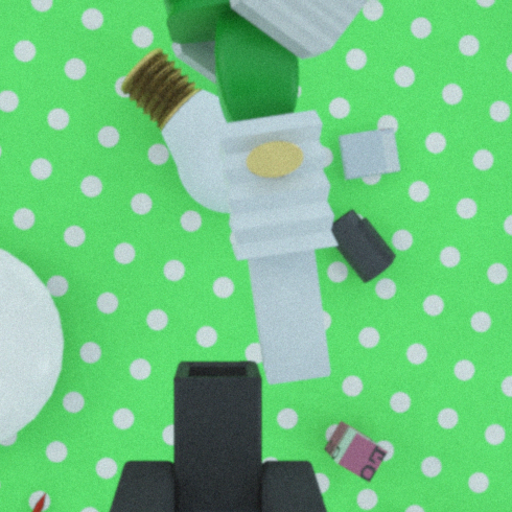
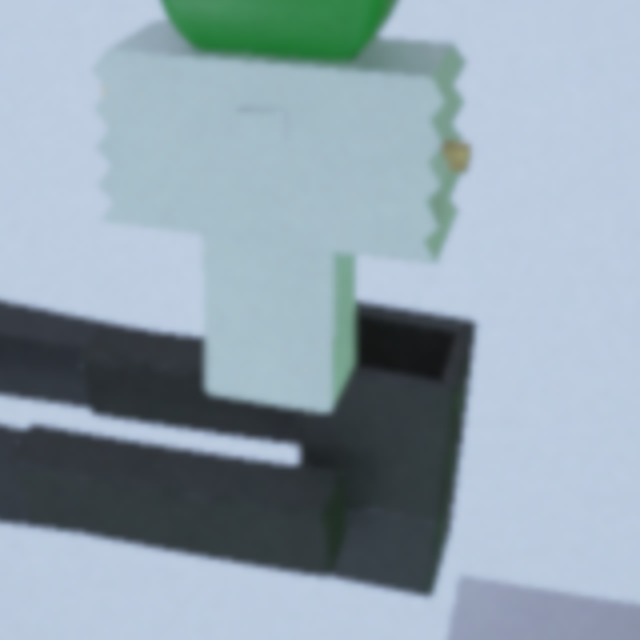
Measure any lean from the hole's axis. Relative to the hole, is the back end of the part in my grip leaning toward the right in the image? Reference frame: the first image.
No
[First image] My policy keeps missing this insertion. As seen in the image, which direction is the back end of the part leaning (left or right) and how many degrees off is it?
Left, 8 degrees
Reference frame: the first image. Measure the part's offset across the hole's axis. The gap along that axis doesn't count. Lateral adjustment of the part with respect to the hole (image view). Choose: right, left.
Left
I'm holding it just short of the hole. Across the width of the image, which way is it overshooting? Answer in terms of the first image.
To the right.
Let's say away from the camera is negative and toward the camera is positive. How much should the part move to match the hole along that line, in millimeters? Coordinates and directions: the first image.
-8.8 mm
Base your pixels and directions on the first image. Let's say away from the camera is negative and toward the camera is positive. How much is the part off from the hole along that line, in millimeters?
+8.8 mm
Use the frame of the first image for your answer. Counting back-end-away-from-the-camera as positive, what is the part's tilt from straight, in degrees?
-3 degrees
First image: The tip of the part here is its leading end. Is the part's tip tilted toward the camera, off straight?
No.
